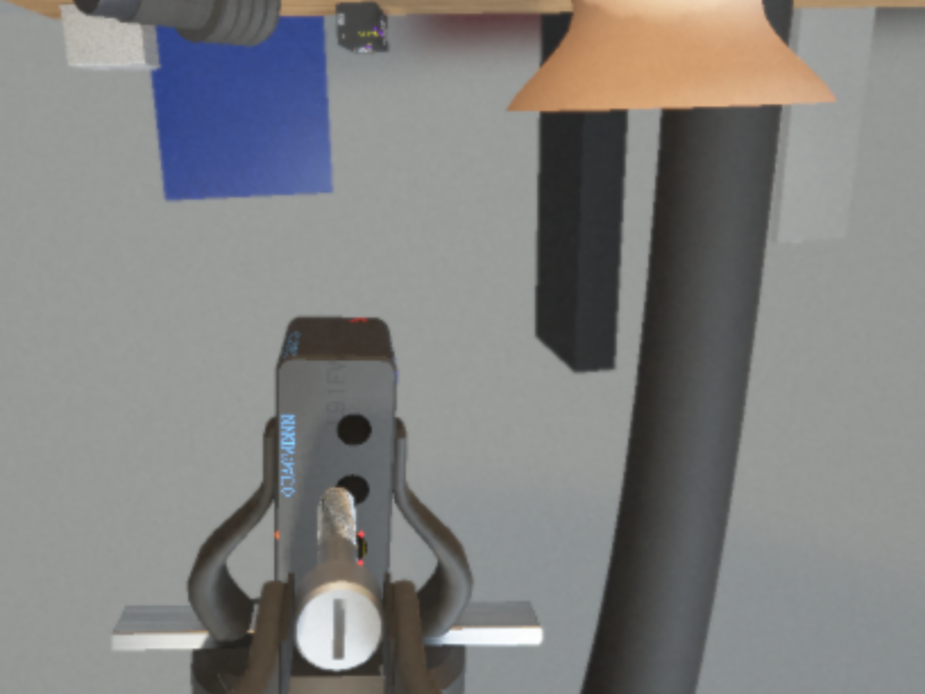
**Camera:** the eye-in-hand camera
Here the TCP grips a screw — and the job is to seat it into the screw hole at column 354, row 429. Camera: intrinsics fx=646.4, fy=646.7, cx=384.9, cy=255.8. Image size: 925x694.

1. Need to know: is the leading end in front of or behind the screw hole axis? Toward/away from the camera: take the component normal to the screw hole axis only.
Behind
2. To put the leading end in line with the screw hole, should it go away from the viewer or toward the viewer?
Toward
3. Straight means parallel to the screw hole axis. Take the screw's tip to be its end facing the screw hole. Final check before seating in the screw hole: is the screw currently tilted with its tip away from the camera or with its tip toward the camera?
It is tilted with its tip 6° away from the camera.
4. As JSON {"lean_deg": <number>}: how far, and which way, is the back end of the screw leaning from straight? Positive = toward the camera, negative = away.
{"lean_deg": 6}
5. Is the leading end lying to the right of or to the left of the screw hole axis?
Left
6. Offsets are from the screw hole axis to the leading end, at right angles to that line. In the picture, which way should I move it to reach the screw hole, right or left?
right
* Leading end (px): (336, 502)
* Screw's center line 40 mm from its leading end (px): (338, 616)
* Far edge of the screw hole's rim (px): (354, 446)
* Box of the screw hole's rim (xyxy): [336, 413, 371, 445]
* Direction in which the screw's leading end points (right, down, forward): [-0.09, -0.09, 0.99]
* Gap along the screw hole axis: 23.4 mm
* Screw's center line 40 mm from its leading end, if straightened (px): (332, 639)
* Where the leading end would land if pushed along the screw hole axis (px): (337, 451)
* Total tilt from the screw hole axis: 6 degrees
